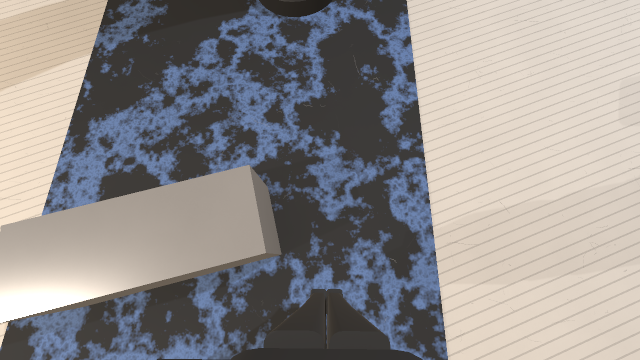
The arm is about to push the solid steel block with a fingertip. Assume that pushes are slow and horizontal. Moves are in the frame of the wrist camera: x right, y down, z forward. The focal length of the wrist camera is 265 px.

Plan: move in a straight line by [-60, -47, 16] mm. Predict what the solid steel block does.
It slides, and turns counterclockwise by about 20° (seen from above).

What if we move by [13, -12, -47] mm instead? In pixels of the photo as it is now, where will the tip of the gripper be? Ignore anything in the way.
[358, 327]

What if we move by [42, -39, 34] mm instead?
[382, 229]

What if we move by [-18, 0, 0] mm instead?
[297, 303]

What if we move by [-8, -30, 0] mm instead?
[313, 255]

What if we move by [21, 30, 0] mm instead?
[360, 352]

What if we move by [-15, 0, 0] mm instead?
[302, 303]

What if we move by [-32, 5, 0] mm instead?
[274, 312]
